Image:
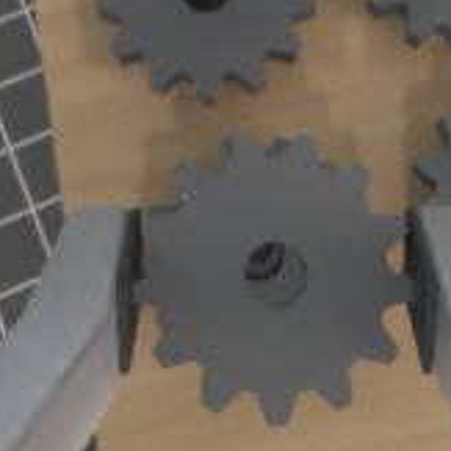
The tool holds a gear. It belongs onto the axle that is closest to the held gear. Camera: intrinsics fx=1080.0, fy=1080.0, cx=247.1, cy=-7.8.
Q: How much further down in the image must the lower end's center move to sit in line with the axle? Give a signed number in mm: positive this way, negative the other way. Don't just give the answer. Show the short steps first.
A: Lower end at (271, 273), axle at (257, 247)
Gap along the axis ≈ 9.0 mm
Pushed straight on, it lands at (270, 277)
Its miss has a component of 29.7 px down in the image
Scale that way ≈ 6.51 px/mm
Offset = 29.7 / 6.51 = 4.6 mm
Final answer: -4.6

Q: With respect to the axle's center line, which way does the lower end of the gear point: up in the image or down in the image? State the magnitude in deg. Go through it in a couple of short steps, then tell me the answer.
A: Lower end at (271, 273)
10 mm back along its center line: (278, 274)
If it were straight, that would be at (272, 269)
The difference has a component of 4.8 px down in the image
At about 7.35 px/mm, that's 4.8 / 7.35 = 0.7 mm
Its rear end leans asin(0.7 / 10) = 4° that way, so its lower end points up in the image
Final answer: up, 4 degrees

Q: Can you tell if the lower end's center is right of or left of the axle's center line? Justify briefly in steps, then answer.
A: Lower end at (271, 273), axle at (257, 247)
Gap along the axis ≈ 9.0 mm
Pushed straight on, it lands at (270, 277)
Its miss has a component of 12.1 px right
Scale that way ≈ 6.33 px/mm
Offset = 12.1 / 6.33 = 1.9 mm
Final answer: right

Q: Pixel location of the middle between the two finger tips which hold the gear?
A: (273, 248)

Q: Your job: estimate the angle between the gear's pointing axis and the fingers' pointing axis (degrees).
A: 31 degrees

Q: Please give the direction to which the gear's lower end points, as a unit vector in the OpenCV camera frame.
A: [-0.07, 0.24, 0.97]
